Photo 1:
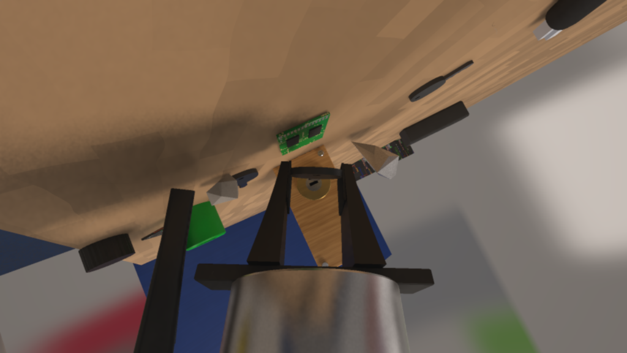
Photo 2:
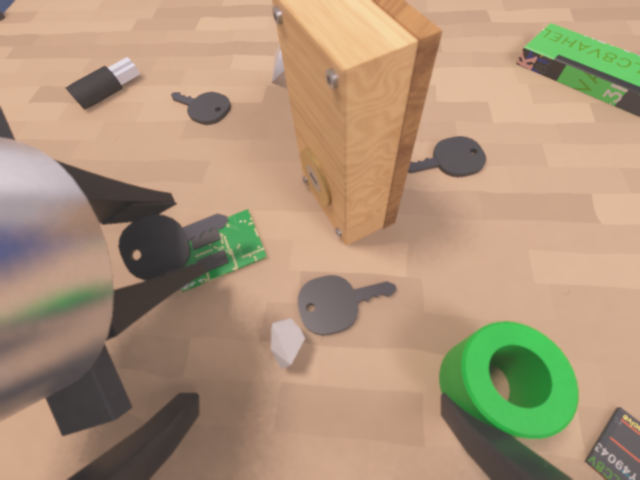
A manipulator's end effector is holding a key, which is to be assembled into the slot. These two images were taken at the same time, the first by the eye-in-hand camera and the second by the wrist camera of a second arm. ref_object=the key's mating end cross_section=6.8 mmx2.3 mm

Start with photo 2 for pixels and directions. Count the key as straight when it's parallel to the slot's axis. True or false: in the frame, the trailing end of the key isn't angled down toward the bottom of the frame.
True
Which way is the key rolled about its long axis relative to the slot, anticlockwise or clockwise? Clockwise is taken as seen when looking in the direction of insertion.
Clockwise
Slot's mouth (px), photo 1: [313, 183]
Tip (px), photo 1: [313, 178]
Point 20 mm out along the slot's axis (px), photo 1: [313, 180]
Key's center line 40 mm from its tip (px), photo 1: [317, 171]
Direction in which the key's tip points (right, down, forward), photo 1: [-0.04, 0.09, 0.99]
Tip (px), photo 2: [227, 218]
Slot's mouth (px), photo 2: [313, 178]
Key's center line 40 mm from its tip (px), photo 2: [133, 256]
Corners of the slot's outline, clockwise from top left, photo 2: [309, 171], [317, 182], [317, 185], [310, 175]
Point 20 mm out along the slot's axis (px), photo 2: [272, 197]
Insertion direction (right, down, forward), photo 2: [0.89, -0.43, 0.16]
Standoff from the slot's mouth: 41 mm
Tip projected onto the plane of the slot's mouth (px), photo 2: [314, 179]
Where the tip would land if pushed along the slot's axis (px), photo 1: [313, 183]
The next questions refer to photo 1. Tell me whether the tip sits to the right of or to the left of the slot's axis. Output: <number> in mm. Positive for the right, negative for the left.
0
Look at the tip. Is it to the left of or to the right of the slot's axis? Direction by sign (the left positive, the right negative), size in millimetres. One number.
0
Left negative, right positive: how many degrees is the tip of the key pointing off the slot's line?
-2°
